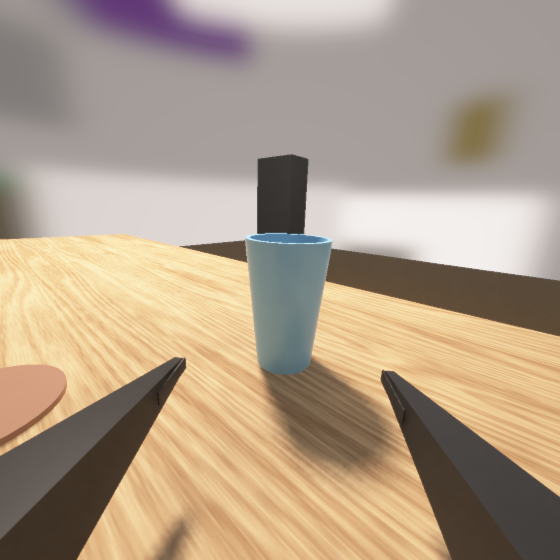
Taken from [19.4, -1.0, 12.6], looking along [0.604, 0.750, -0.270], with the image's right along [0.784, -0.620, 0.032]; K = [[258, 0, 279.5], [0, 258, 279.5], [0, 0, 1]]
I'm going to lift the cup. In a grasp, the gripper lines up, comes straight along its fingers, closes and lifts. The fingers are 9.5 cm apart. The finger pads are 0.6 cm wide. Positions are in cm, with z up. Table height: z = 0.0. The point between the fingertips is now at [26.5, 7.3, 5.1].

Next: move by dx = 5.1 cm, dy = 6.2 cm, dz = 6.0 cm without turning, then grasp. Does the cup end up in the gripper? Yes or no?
No
